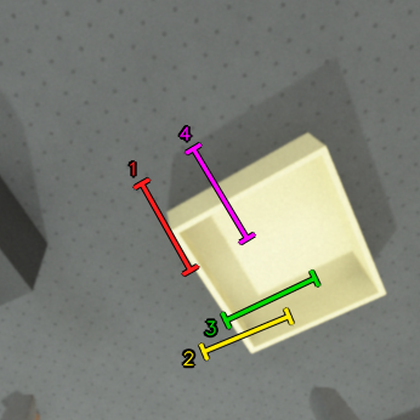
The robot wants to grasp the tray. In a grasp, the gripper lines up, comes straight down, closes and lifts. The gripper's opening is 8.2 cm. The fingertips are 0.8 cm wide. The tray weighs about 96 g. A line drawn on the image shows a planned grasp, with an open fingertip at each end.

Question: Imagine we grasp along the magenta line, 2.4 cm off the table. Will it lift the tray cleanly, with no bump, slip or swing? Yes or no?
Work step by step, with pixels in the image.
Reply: Open fingertips: (193, 148) and (247, 238)
Way in: clear.
The fingers overlap it by 0.9 cm from their tips.
Width at the pads: 0.3 cm
Once gripped, the pads press on it head-on.
Weight: about 96 g
Center of mass: (274, 249), 7.0 cm horizontally from the middle of where it's gripped
The pads can hold that.
Answer: Yes
